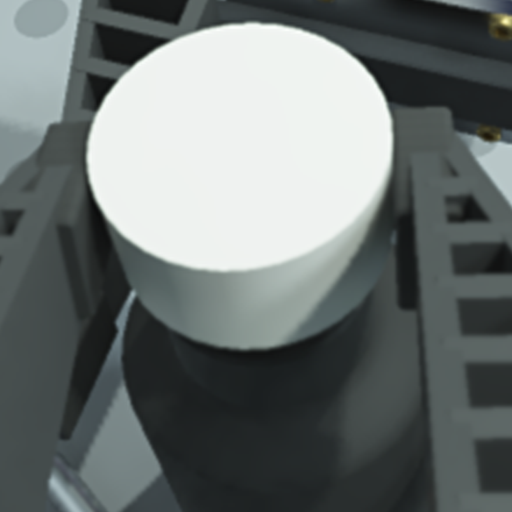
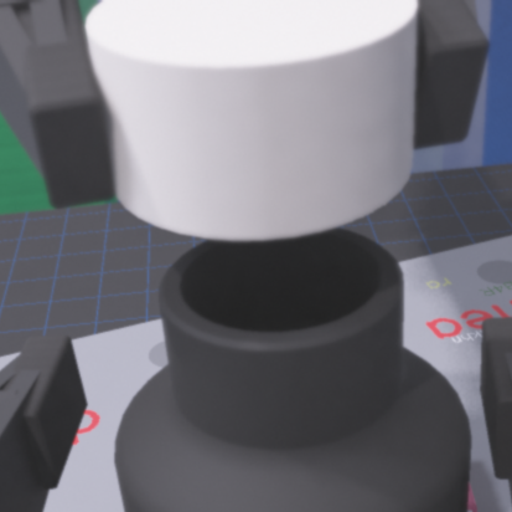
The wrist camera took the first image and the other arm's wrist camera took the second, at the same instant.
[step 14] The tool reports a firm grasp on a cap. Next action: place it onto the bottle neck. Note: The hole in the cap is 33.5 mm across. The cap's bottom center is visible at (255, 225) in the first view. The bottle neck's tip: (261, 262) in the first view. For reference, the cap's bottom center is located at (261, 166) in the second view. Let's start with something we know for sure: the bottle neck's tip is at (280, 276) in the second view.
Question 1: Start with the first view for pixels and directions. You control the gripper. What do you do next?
Tilt the cap's back end 2.0° toward the camera, pivoting on its bottom. Move the cap 2.6 mm away from the camera. Then slide it straight on.
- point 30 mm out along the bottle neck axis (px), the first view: (237, 149)
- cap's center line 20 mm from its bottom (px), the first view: (238, 139)
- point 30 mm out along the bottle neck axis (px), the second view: (264, 55)
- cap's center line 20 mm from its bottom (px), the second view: (250, 9)
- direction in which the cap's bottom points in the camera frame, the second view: [0.06, 0.81, 0.58]
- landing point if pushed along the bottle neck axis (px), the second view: (269, 269)
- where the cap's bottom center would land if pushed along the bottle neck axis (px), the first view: (266, 277)
